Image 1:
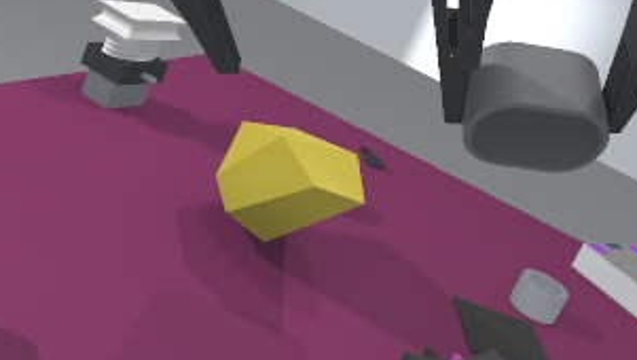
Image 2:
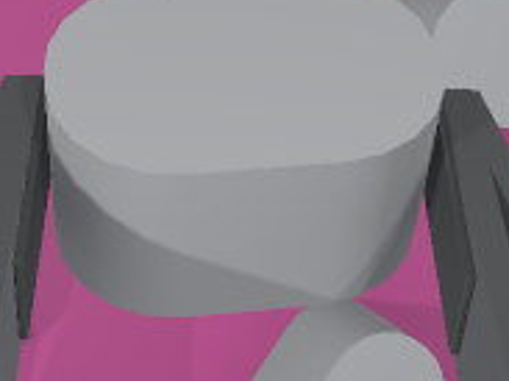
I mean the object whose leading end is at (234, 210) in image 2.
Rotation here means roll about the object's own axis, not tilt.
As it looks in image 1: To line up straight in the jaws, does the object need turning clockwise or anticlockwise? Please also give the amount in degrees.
8° anticlockwise
